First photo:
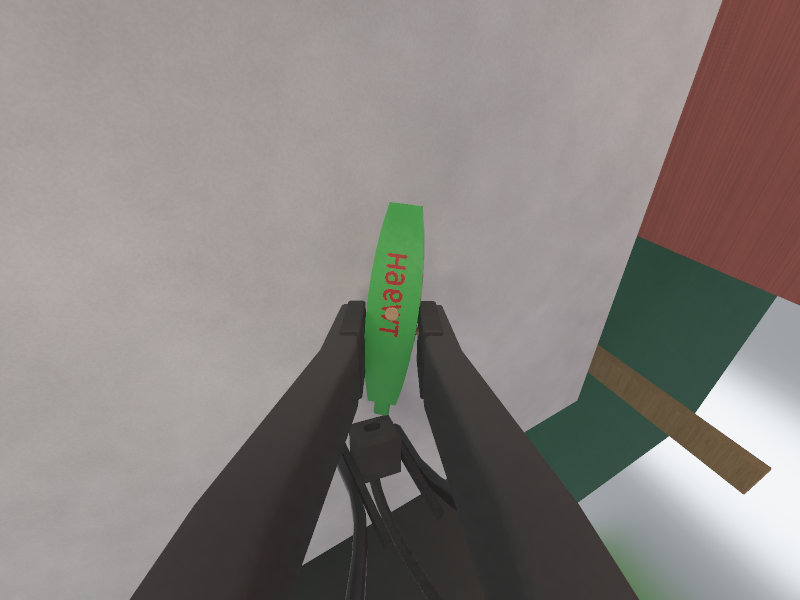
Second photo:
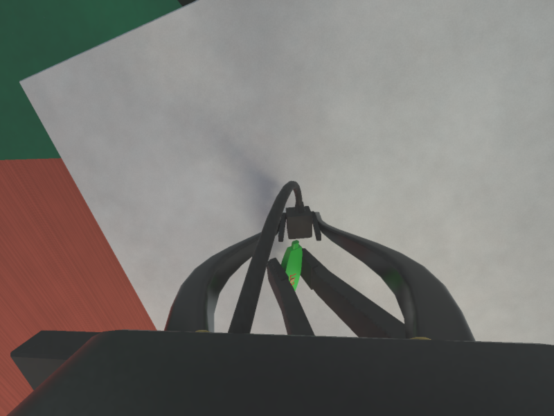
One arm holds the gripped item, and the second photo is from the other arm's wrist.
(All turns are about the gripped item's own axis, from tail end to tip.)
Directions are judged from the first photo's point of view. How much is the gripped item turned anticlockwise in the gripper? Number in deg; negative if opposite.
-7.9
